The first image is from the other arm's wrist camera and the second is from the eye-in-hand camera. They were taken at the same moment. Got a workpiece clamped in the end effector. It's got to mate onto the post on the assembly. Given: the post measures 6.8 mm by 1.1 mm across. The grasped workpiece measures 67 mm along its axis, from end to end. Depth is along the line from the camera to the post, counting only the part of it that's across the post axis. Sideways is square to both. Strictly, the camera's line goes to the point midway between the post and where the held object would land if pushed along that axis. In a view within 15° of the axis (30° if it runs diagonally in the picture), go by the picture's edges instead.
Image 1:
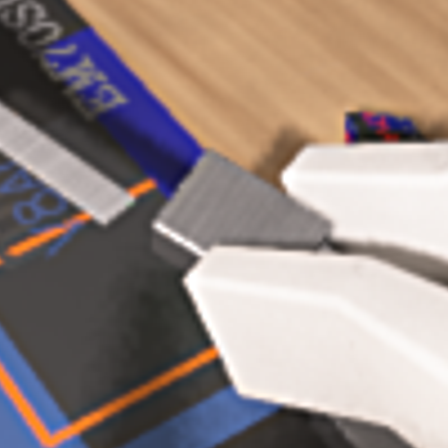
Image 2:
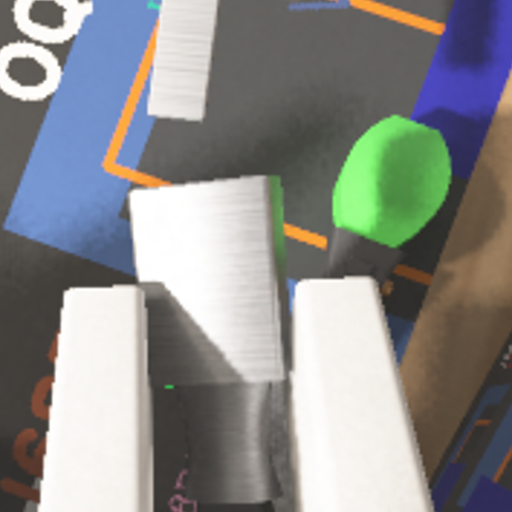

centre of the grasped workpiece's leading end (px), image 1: [180, 198]
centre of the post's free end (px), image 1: [120, 212]
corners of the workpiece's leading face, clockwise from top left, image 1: [210, 145], [207, 174], [150, 251], [151, 224]
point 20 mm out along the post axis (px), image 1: [214, 279]
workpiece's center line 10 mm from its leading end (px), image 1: [236, 233]
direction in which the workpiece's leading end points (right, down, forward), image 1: [-0.84, -0.48, 0.26]
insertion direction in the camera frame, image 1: [-0.73, -0.42, 0.55]
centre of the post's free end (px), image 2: [175, 118]
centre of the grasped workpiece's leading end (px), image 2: [205, 182]
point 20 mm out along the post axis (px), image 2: [153, 285]
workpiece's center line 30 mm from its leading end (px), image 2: [227, 441]
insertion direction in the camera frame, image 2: [0.13, -0.99, 0.03]
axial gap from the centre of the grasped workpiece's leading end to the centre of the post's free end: 8.6 mm
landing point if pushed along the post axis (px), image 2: [215, 106]
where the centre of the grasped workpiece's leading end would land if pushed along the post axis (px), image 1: [140, 171]
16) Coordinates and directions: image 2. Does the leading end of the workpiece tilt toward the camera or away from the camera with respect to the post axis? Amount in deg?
toward, 13°
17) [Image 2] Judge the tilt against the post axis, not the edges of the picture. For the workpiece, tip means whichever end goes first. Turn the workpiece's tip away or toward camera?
away
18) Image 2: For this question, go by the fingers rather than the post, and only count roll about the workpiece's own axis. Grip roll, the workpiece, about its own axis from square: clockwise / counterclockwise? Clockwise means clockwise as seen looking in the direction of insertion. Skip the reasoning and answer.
counterclockwise
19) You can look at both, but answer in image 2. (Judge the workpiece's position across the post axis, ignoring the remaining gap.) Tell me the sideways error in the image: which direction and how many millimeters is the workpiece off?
Right, 4.3 mm
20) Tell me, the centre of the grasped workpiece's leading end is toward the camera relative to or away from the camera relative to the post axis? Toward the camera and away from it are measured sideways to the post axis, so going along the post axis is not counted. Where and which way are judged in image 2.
toward
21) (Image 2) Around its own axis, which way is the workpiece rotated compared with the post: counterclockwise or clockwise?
counterclockwise
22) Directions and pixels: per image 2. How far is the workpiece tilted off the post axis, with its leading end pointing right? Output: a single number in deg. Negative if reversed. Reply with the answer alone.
-13
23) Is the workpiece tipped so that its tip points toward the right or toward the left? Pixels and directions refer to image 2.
Its tip points toward the left.
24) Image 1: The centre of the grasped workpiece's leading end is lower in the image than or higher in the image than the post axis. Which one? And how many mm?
higher, 6.8 mm
